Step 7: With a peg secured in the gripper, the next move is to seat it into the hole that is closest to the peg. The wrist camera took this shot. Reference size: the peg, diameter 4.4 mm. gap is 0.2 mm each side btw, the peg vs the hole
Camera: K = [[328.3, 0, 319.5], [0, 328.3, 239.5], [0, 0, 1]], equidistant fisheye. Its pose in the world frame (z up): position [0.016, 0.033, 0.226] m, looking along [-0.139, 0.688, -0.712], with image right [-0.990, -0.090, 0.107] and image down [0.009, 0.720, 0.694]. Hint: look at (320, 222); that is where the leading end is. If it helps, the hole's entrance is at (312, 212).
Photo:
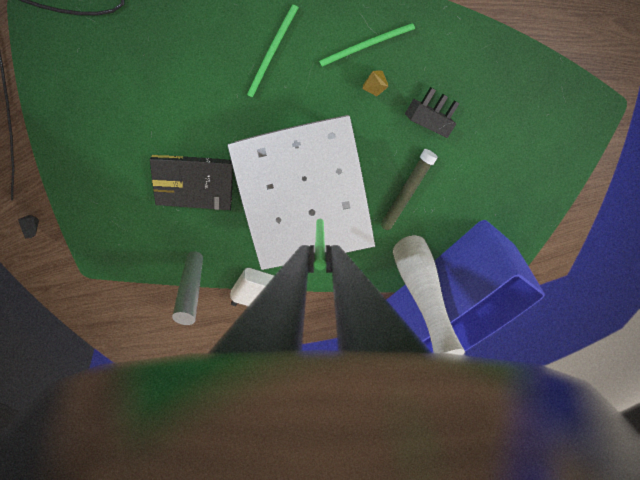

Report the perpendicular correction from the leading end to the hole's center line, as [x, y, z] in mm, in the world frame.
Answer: [5.0, 1.4, 0.0]
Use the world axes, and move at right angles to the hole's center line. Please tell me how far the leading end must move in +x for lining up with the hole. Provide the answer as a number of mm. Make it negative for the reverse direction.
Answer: +5.0
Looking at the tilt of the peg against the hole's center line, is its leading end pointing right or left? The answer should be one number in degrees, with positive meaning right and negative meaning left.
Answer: 0
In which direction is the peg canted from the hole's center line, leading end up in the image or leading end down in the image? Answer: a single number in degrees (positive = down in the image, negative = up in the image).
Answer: +1
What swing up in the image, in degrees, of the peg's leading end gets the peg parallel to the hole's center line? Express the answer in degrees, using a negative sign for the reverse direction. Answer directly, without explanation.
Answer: +1
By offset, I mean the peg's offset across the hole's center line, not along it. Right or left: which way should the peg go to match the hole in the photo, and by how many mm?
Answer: Left, 5.1 mm
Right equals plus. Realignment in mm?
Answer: -5.1 mm
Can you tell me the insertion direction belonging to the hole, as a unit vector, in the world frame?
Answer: [-0.13, 0.45, -0.88]
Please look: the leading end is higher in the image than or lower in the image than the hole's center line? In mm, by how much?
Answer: higher, 1.0 mm
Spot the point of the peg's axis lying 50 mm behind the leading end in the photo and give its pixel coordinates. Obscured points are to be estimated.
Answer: (320, 248)
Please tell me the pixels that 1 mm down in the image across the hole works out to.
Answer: 1.5
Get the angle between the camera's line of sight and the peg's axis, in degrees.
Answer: 13°
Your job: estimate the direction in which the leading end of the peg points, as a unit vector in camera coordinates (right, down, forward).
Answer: [0.00, -0.28, 0.96]
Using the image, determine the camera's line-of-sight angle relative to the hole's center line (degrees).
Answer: 12°
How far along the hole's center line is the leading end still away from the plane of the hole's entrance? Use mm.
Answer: Hard to tell from nearly end-on: roughly 12 to 35 mm. A side view would settle it.
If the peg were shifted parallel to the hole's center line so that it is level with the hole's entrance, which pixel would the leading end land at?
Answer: (319, 211)
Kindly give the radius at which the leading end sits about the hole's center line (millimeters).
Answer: 5.2 mm
